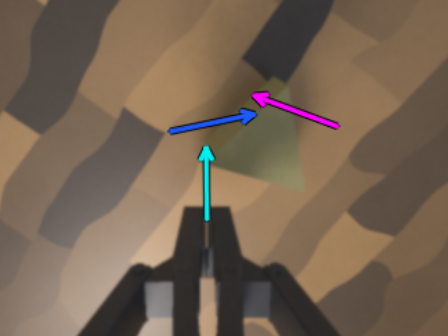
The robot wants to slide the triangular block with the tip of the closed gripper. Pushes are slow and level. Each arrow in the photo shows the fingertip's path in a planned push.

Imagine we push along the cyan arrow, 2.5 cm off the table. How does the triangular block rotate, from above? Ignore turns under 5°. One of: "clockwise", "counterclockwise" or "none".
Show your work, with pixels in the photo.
The push goes from [207, 218] to [206, 148].
In the photo, it goes mostly up.
The center of mass is at [259, 137]. Projected to the push's height, it's at [262, 143].
The push's line passes left of the center of mass.
Pushing up, left of the center of mass, turns it clockwise.
Answer: clockwise
